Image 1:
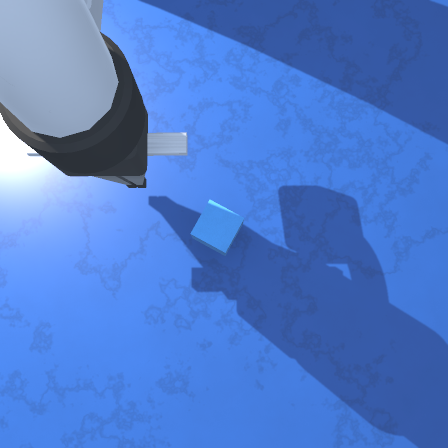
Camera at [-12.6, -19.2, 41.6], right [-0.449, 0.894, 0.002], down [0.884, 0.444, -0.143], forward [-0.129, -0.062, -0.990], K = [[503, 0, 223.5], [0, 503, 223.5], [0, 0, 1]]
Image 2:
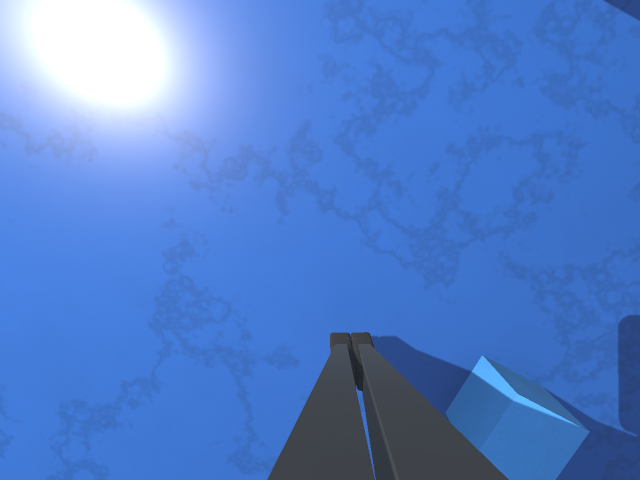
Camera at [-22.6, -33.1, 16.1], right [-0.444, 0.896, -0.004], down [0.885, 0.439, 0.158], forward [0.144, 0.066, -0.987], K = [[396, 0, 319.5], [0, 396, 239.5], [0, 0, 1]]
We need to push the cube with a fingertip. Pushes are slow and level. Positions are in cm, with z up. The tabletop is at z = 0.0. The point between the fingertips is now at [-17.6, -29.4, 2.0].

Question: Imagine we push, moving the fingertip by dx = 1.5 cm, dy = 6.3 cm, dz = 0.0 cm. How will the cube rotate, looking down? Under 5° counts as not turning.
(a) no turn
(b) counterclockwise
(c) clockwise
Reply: b
